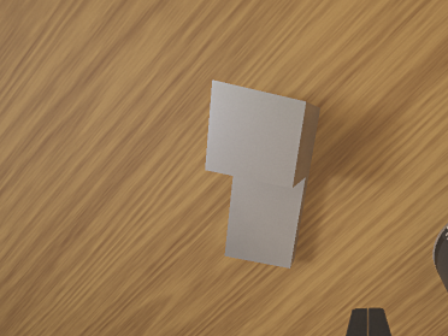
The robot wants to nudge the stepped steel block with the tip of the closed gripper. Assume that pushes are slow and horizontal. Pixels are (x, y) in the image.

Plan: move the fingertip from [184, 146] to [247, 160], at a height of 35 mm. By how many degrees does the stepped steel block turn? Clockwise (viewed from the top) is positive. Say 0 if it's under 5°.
0

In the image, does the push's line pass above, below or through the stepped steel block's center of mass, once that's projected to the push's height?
Through it

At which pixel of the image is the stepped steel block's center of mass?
[268, 160]
